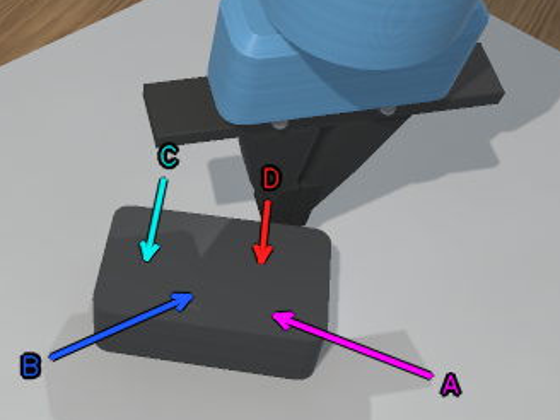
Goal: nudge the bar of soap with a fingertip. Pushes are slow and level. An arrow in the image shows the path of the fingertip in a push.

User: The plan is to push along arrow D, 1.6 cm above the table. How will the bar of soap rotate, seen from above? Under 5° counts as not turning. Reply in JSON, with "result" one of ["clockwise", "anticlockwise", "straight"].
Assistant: {"result": "clockwise"}
